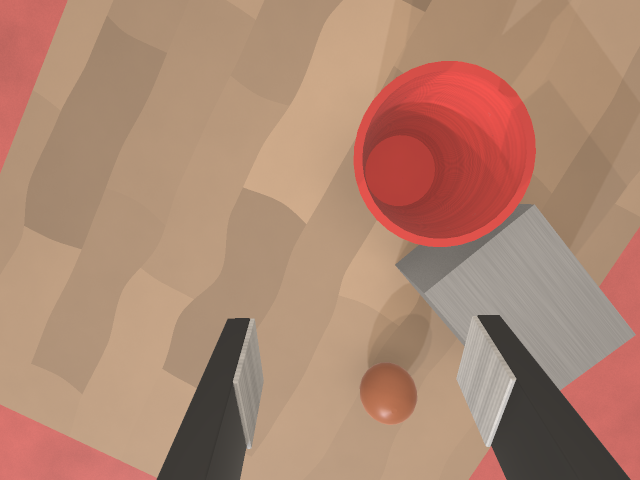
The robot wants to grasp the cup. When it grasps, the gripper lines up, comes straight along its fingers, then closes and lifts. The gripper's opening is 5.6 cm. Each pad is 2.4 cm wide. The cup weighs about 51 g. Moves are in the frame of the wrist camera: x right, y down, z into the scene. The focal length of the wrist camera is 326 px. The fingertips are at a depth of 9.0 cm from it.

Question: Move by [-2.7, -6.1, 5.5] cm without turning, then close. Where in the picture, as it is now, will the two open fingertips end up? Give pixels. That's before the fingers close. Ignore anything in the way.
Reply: [222, 171] and [347, 168]

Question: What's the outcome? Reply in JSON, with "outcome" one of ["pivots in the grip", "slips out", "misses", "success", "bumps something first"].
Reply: {"outcome": "bumps something first"}
